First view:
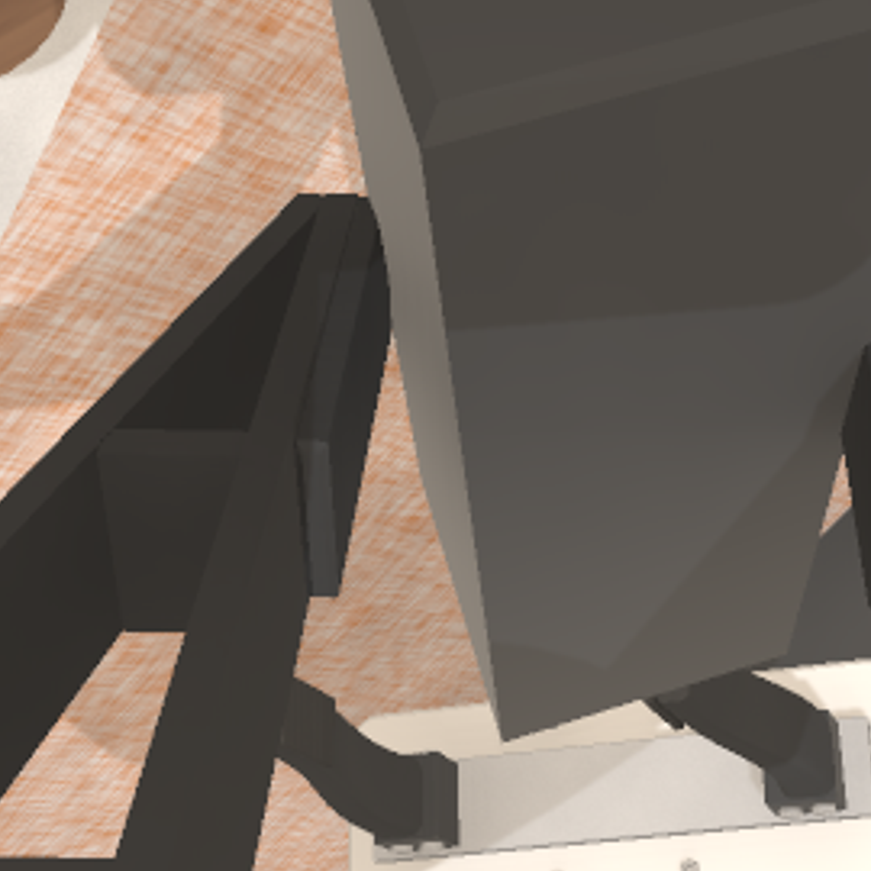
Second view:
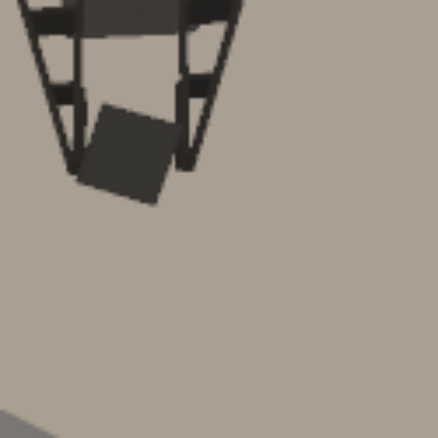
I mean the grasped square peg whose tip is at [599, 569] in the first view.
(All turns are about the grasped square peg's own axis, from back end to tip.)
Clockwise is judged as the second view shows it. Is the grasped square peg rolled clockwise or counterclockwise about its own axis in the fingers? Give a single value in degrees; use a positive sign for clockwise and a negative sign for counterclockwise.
19
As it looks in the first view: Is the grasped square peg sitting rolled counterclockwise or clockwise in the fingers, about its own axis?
Counterclockwise
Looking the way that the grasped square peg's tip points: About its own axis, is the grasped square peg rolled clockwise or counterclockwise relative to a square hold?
Counterclockwise
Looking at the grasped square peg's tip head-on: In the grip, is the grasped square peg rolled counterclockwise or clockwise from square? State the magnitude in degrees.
Clockwise, 19 deg
